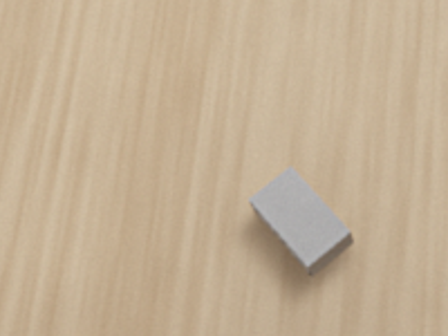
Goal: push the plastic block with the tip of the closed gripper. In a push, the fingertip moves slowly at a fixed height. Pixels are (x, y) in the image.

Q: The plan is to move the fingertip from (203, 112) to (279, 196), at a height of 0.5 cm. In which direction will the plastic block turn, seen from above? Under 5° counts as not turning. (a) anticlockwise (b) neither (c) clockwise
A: b
